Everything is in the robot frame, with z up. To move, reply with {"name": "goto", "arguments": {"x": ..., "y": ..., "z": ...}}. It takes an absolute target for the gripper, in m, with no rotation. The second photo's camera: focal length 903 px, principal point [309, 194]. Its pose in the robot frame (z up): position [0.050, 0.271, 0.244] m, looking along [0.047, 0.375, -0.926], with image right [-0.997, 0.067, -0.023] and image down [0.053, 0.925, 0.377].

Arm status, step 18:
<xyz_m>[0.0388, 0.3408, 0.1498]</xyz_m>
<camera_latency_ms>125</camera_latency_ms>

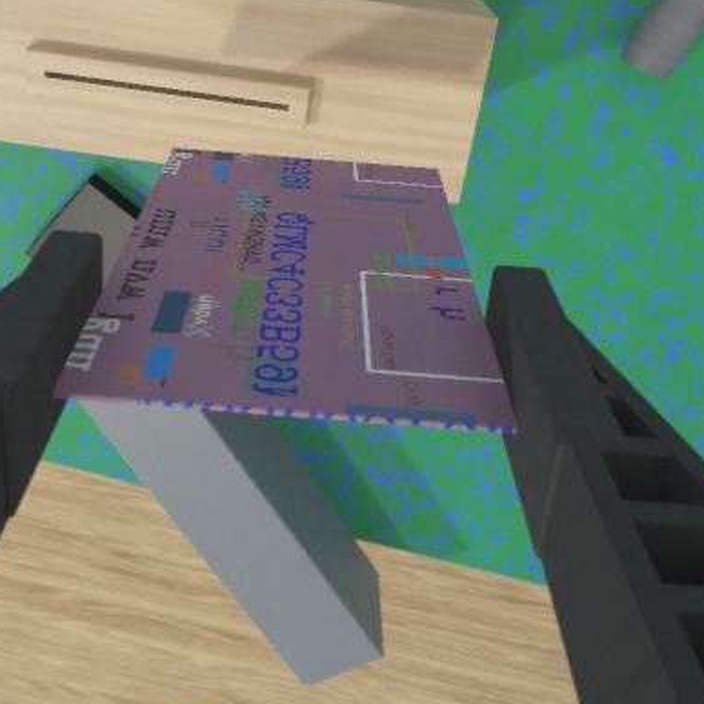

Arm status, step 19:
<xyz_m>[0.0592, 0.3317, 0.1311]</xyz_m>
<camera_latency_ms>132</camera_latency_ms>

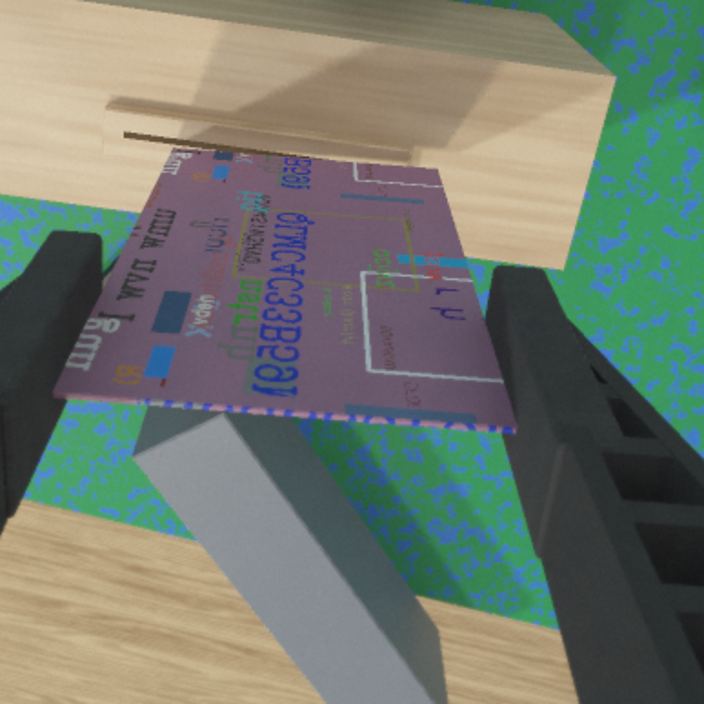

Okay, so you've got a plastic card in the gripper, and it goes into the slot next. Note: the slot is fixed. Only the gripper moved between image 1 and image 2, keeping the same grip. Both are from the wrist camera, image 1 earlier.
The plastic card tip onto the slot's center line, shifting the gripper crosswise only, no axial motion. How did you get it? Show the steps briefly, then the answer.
Now at [0.0592, 0.3317, 0.1311]
Move by [0.0102, -0.0015, 0.0000]
x: 0.0592 + 0.0102 = 0.0694
y: 0.3317 - 0.0015 = 0.3302
z: 0.1311 + 0.0000 = 0.1311
Answer: {"name": "goto", "arguments": {"x": 0.0694, "y": 0.3302, "z": 0.1311}}
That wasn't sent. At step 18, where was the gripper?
[0.0388, 0.3408, 0.1498]
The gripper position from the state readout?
[0.0592, 0.3317, 0.1311]
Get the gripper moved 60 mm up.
{"name": "goto", "arguments": {"x": 0.0592, "y": 0.3317, "z": 0.1911}}
